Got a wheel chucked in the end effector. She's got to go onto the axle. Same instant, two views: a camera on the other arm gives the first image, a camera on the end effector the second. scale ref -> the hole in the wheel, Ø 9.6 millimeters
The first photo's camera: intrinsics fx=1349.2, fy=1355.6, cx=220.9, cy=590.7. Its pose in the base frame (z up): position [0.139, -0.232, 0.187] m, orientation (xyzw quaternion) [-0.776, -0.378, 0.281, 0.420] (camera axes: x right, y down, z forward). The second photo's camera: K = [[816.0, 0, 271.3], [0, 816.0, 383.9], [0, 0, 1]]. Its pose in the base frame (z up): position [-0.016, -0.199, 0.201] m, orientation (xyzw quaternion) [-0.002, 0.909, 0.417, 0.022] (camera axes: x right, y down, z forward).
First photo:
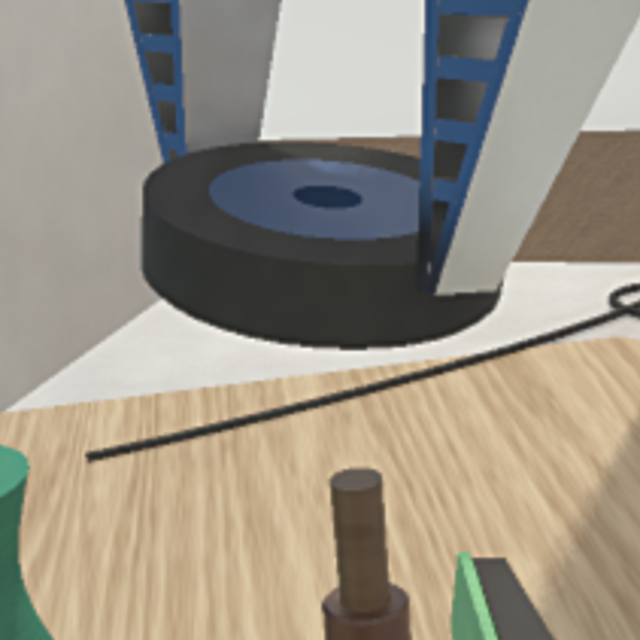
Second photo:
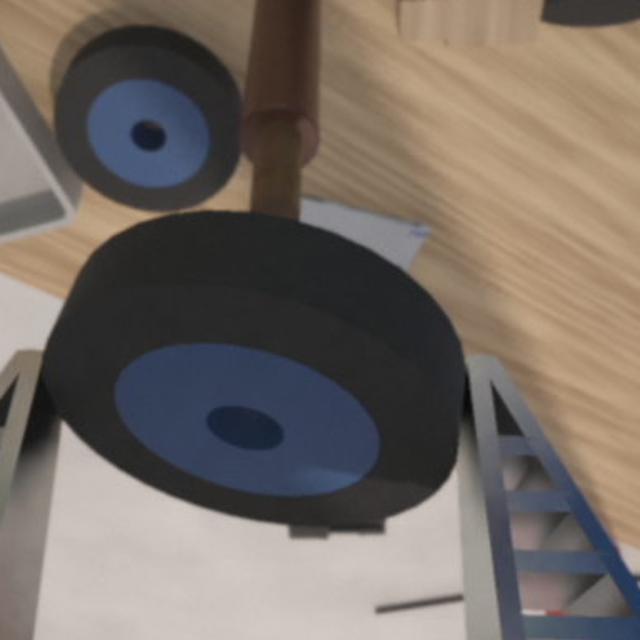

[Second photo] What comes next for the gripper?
Swing the wheel's rear end 9.2° right and 6.1° toward the camera, pivoting on its leading end. Move the wheel 3 mm away from the camera. Then guide it straight on.
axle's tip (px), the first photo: (355, 478)
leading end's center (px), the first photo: (319, 276)
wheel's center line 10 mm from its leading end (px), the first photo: (326, 206)
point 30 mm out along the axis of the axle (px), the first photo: (341, 286)
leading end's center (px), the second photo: (264, 355)
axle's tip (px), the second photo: (274, 218)
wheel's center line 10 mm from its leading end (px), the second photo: (247, 420)
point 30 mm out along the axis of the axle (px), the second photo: (265, 359)
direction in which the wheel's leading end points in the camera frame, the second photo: [0.21, -0.80, 0.56]
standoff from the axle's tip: 32 mm
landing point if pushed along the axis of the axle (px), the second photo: (274, 200)
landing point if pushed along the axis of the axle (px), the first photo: (337, 485)
